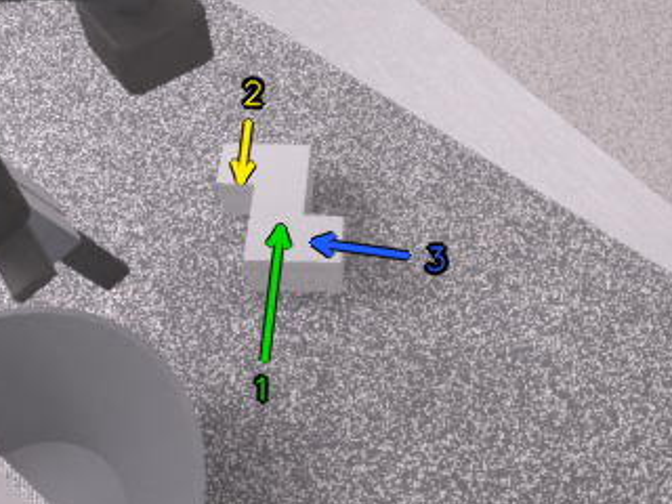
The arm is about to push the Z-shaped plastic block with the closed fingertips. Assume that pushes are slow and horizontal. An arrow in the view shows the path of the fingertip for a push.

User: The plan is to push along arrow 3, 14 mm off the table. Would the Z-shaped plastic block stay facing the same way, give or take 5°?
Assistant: No.
